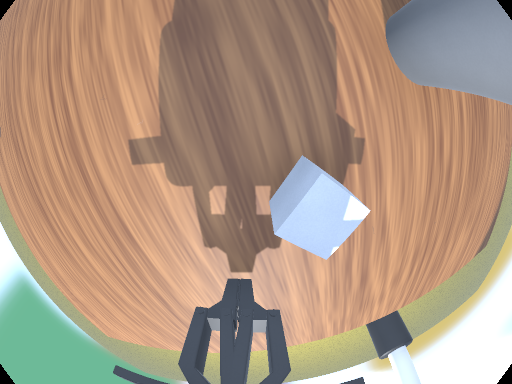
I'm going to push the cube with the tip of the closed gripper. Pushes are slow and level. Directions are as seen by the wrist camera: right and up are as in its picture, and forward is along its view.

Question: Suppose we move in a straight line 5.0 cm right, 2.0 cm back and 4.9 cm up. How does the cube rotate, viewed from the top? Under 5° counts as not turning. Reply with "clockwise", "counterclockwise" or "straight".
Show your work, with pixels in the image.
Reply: The push goes from (240, 286) to (324, 223).
In the image, it goes mostly right.
The center of mass is at (315, 206). Projected to the push's height, it's at (313, 202).
The push's line passes below the center of mass.
Pushing right, below the center of mass, turns it counterclockwise.
Answer: counterclockwise
